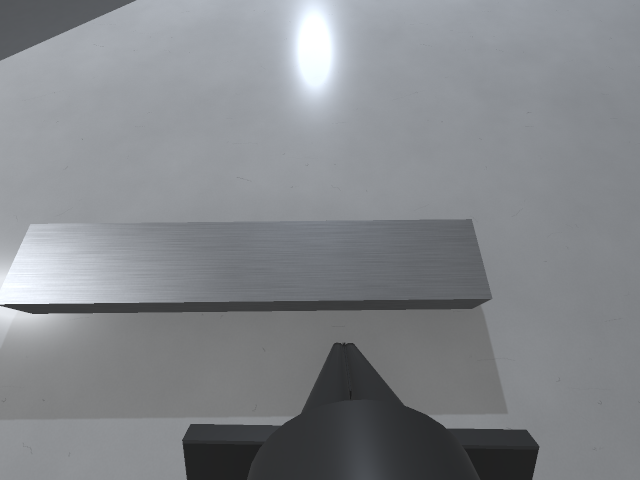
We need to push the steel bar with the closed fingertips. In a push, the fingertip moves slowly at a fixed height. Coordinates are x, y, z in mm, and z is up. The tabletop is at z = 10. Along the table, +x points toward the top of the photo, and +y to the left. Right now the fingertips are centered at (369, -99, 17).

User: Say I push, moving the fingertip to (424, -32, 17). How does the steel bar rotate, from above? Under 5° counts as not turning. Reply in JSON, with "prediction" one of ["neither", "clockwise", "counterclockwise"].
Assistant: {"prediction": "neither"}

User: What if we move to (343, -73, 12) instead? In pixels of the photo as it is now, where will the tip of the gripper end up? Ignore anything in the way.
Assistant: (285, 413)

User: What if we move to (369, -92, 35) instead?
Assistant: (330, 343)
